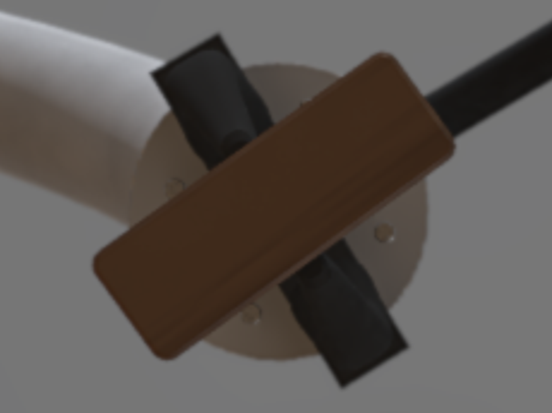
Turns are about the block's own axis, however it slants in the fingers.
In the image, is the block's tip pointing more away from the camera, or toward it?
toward
